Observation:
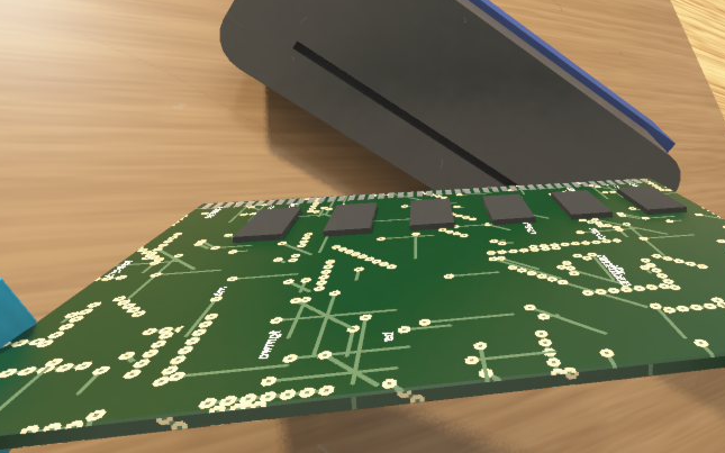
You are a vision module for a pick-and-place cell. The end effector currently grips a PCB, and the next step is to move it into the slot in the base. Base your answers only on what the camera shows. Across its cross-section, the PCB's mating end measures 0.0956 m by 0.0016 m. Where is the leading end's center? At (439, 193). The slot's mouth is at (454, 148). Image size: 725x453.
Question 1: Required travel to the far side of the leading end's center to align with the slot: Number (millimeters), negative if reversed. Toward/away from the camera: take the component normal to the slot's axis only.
0.7

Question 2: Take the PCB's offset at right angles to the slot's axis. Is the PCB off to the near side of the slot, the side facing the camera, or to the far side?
near

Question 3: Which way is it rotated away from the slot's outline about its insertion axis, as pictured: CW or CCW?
CCW

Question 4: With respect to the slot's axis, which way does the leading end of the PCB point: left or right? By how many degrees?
left, 4°

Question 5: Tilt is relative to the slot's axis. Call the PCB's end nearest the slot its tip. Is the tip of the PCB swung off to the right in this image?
No.

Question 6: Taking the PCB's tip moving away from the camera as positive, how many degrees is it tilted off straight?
12°

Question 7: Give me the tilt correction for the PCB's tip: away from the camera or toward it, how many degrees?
Toward the camera, 12°
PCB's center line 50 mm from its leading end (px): (457, 310)
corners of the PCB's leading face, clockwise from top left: (216, 202), (639, 178), (639, 185), (216, 210)
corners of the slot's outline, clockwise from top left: (303, 44), (589, 231), (584, 237), (298, 52)
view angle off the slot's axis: 23°
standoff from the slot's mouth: 27.4 mm
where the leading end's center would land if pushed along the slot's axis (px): (444, 145)
